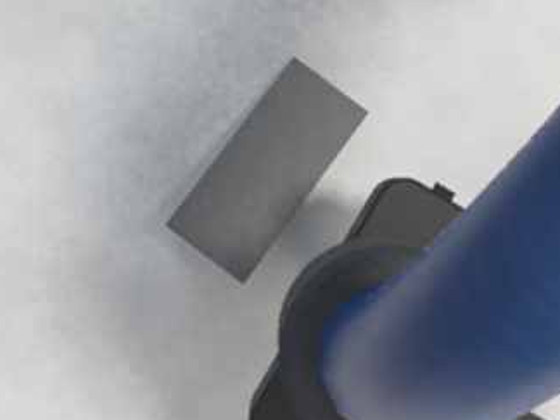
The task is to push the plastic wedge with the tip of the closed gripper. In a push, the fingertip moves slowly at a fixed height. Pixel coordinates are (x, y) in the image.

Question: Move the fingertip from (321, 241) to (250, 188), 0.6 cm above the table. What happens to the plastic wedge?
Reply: It slides along with almost no turn.

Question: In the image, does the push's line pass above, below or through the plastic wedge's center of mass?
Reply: Through it

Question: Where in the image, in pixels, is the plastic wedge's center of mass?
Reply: (252, 190)

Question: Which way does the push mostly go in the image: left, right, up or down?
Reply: left
